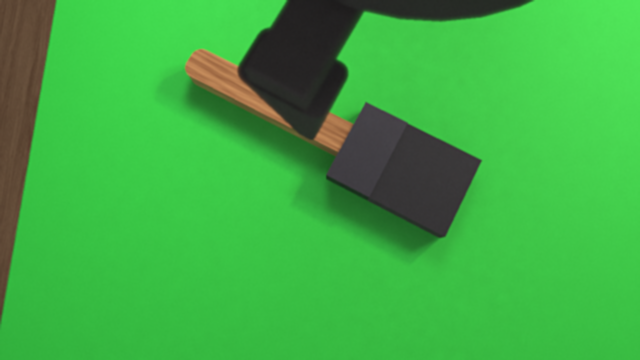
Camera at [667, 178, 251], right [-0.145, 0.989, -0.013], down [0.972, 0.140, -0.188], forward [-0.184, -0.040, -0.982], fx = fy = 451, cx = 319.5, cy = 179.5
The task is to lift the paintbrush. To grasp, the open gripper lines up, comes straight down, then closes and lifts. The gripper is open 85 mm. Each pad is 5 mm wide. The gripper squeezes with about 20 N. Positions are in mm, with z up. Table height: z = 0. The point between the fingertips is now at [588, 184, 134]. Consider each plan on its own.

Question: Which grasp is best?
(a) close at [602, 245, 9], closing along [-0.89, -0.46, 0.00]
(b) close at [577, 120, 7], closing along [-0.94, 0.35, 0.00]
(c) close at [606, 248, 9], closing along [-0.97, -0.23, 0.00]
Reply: (b)

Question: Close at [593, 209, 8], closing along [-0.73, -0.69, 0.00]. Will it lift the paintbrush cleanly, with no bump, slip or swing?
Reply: No
